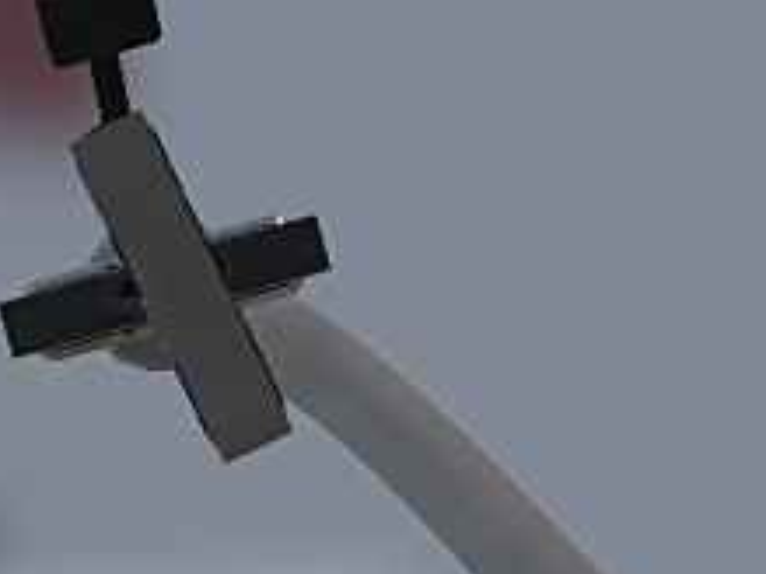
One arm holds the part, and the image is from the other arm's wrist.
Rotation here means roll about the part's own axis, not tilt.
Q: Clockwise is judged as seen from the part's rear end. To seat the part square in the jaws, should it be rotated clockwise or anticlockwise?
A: anticlockwise
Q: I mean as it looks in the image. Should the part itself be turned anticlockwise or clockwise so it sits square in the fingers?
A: clockwise
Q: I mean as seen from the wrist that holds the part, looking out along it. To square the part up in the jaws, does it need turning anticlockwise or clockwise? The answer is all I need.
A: anticlockwise
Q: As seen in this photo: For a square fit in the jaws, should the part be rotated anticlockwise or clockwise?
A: clockwise
